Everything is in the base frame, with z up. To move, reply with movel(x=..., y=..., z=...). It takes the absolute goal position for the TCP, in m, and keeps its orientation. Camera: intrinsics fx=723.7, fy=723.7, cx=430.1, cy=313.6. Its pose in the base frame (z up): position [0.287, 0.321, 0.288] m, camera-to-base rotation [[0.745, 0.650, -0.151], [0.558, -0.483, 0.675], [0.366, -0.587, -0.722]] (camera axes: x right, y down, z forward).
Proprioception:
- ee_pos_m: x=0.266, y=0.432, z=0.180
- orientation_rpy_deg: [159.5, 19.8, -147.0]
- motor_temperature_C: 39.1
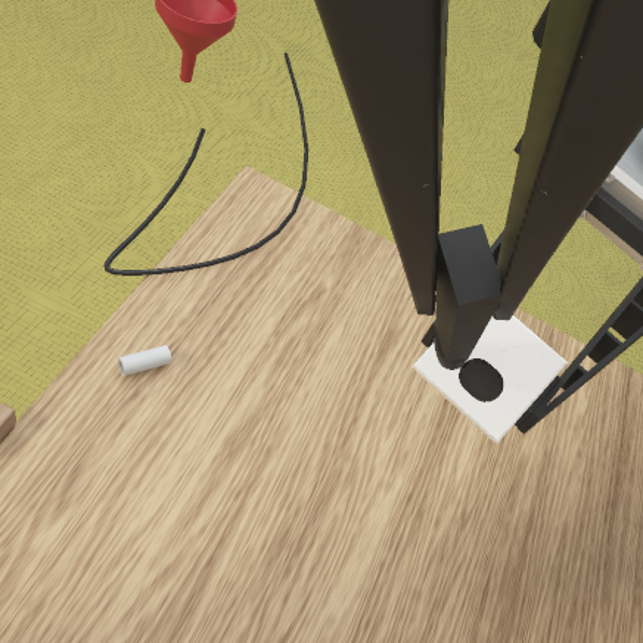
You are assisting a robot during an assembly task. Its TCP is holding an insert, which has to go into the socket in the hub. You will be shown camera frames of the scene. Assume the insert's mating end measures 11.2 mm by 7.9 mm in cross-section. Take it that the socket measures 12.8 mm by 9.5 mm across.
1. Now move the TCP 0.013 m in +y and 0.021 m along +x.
movel(x=0.287, y=0.445, z=0.180)
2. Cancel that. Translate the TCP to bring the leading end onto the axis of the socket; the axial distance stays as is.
movel(x=0.277, y=0.433, z=0.180)
